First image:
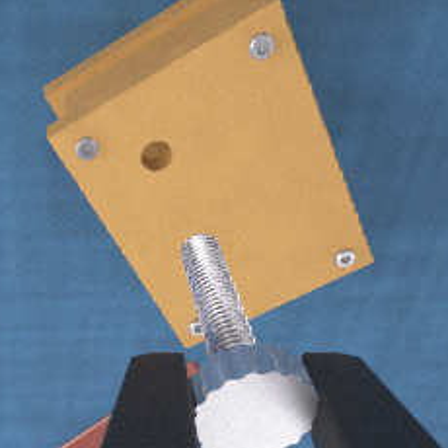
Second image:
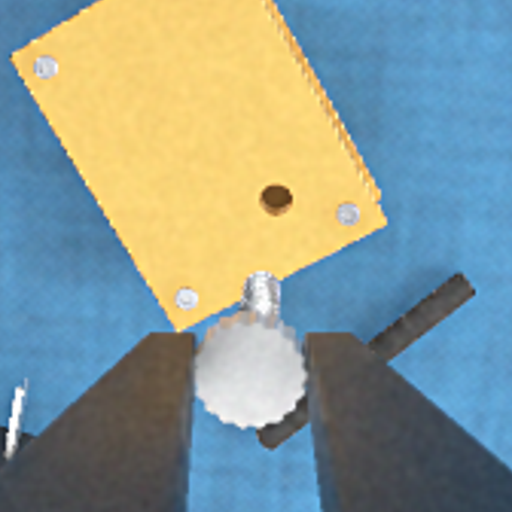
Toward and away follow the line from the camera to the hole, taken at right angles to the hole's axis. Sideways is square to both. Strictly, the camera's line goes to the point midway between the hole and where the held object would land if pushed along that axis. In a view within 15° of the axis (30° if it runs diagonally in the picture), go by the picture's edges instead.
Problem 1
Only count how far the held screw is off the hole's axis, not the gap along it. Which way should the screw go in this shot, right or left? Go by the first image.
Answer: It should go left.
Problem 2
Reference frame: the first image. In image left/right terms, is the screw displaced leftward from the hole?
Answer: No
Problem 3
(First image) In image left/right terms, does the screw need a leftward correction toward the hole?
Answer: Yes
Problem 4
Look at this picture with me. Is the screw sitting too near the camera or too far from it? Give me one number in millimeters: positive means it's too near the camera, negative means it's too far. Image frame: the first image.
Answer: +4 mm
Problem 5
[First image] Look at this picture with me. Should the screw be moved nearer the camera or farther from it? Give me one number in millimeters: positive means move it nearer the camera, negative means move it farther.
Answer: -4 mm
